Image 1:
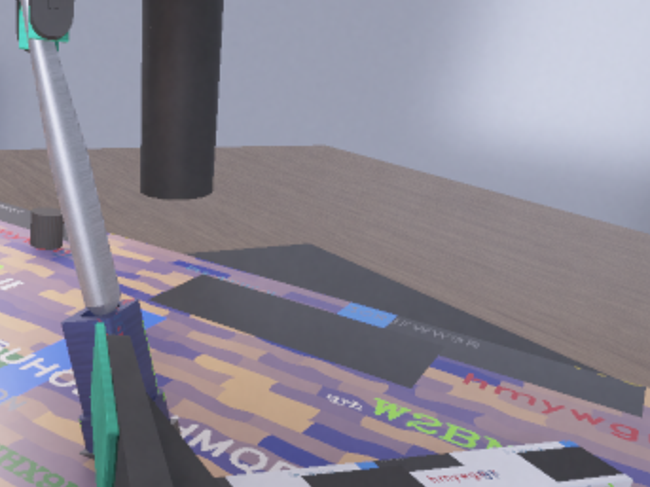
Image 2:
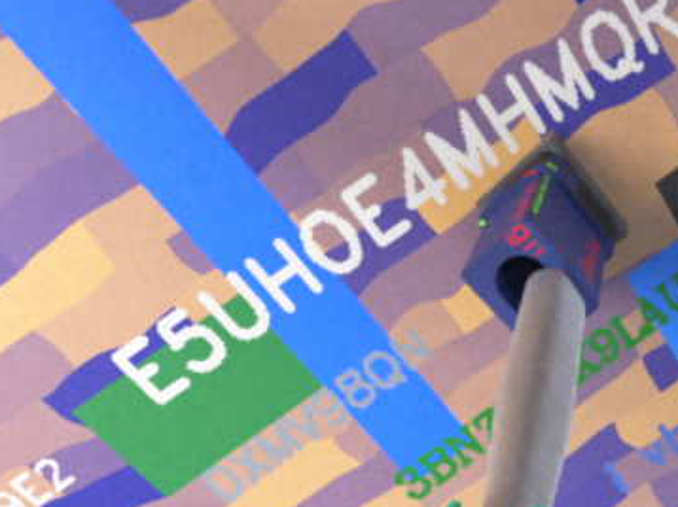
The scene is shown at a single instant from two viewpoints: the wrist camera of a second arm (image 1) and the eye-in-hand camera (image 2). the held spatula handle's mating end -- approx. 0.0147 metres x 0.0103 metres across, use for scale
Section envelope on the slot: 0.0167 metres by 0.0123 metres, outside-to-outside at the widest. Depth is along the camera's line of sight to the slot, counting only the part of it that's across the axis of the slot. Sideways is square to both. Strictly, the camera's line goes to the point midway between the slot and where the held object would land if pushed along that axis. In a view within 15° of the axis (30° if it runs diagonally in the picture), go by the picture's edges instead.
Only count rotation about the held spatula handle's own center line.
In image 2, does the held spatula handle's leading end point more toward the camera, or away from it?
away
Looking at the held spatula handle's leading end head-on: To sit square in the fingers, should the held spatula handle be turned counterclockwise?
yes
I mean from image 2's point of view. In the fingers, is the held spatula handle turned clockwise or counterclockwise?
counterclockwise
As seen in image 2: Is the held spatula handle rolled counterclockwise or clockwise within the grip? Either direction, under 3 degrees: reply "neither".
counterclockwise
